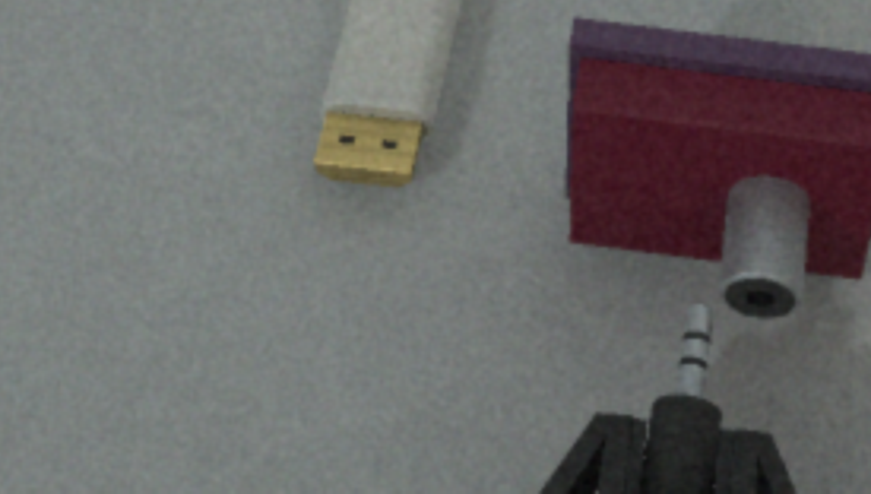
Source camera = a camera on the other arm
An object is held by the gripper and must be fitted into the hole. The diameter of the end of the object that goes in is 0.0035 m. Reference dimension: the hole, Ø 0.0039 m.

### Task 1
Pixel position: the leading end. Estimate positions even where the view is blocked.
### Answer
[701, 307]
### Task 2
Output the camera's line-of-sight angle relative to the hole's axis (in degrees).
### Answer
59
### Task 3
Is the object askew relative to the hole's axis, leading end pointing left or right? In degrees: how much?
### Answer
1 degree right
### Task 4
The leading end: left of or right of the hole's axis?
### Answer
Left
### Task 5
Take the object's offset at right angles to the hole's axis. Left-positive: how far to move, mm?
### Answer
-7.4 mm
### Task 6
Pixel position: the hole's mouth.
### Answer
[760, 298]
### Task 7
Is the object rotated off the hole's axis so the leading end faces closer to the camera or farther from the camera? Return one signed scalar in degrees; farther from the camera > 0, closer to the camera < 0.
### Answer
-3
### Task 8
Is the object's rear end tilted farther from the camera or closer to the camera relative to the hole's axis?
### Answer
Farther
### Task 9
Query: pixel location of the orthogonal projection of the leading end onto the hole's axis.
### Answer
[758, 317]
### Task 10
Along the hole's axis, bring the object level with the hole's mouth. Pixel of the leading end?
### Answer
[703, 287]
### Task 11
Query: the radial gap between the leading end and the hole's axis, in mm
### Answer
7.4
